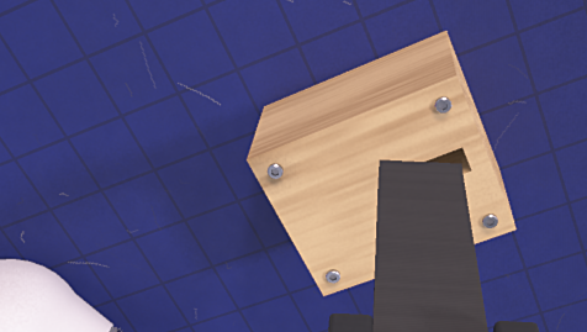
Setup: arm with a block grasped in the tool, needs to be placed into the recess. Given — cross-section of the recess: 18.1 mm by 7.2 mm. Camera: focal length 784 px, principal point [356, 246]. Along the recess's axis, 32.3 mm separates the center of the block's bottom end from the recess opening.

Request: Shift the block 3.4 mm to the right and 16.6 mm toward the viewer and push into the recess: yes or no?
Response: No. That move goes the wrong way. Roll the block 26 degrees anticlockwise, as seen from its rear end. Move the block 3.4 mm to the right and 16.6 mm away from the viewer. Then slide it straight in.
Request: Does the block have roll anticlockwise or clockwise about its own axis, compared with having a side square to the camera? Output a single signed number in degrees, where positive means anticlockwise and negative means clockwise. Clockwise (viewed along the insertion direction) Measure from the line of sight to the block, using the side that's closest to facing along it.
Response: -7
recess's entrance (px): [433, 171]
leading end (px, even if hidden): [419, 173]
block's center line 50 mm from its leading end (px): [427, 321]
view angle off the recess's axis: 27 degrees
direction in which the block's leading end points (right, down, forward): [0.04, -0.54, 0.84]
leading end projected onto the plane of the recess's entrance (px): [413, 113]
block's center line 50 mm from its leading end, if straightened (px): [431, 319]
